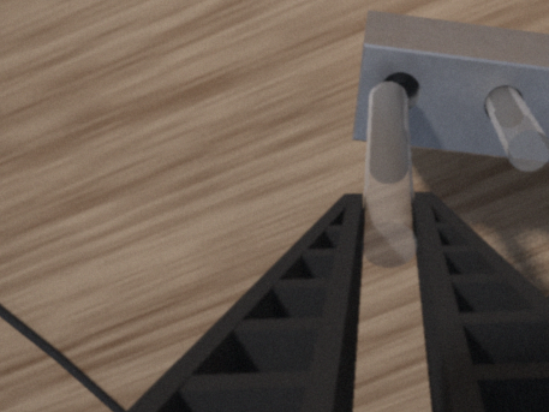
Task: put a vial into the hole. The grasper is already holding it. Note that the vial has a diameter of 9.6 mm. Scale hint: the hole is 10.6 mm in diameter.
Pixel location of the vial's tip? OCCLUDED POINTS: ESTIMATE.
x=388, y=97

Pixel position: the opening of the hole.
x=400, y=91

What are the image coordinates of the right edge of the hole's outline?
x=420, y=91

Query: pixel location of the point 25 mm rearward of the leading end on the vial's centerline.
x=388, y=143

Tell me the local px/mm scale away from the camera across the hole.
3.7

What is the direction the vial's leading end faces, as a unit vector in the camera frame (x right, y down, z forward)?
[-0.05, -0.44, 0.90]

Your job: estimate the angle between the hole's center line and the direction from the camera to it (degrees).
16

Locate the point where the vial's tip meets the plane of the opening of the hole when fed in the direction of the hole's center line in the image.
x=388, y=90

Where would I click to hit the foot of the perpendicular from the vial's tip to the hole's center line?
x=400, y=99

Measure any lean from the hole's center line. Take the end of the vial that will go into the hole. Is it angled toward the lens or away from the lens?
Toward the lens

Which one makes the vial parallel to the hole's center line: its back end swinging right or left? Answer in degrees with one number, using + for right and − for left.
0

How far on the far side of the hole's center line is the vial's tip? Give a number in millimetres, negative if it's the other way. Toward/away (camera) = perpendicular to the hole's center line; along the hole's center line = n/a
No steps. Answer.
-0.5
